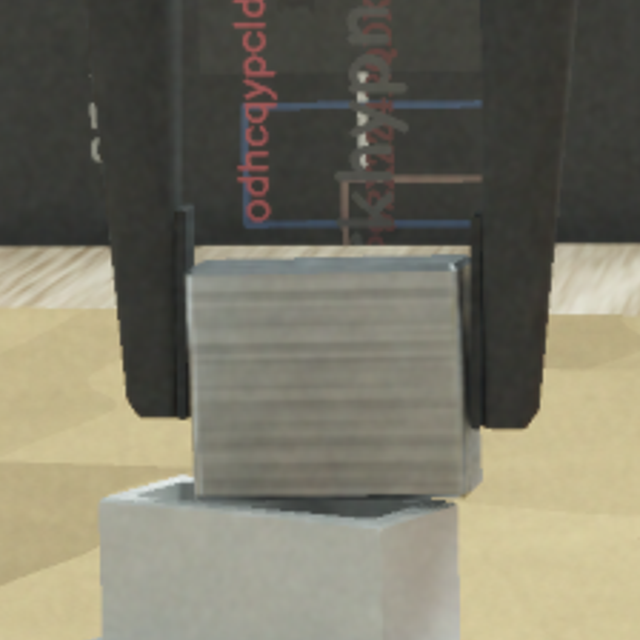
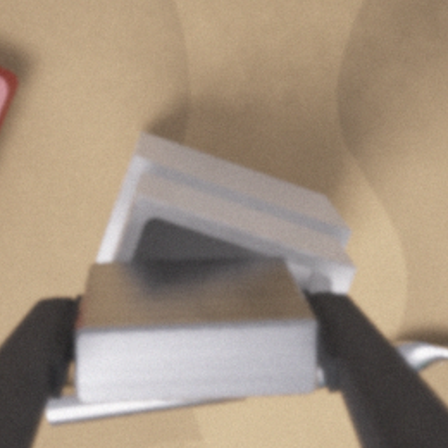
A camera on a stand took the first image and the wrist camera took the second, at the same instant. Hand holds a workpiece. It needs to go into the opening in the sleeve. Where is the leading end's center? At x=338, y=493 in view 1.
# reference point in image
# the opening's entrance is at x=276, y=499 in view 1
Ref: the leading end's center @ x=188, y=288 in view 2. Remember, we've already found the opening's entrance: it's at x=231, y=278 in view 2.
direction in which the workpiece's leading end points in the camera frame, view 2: [-0.06, -0.16, 0.98]
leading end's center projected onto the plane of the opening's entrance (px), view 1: x=338, y=498
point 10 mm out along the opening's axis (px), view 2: x=236, y=303
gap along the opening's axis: 0.6 mm
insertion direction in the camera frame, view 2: [-0.03, -0.15, 0.99]

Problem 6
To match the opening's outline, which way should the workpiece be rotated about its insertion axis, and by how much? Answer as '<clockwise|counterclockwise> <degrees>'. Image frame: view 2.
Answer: clockwise 20.8

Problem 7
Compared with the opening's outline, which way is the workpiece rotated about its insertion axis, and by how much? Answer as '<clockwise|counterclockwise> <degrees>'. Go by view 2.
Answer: counterclockwise 20.8
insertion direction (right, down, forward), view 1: [0.02, 0.99, 0.10]
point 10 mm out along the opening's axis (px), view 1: x=274, y=404

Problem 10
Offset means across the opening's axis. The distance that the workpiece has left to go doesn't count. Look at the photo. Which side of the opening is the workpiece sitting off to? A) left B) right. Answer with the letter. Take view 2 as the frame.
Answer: A

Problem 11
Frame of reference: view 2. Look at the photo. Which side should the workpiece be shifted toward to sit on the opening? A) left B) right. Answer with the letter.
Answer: B
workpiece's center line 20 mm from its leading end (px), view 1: x=330, y=302

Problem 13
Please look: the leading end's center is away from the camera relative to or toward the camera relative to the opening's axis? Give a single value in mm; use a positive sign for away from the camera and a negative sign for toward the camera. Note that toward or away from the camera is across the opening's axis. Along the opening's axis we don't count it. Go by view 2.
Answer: 0.5
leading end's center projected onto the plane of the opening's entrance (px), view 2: x=188, y=287
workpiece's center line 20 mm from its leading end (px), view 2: x=195, y=348
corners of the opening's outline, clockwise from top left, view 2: x=147, y=213, x=337, y=278, x=311, y=340, x=124, y=278

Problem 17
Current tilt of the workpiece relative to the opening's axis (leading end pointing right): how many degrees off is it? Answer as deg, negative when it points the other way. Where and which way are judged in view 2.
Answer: -1.4
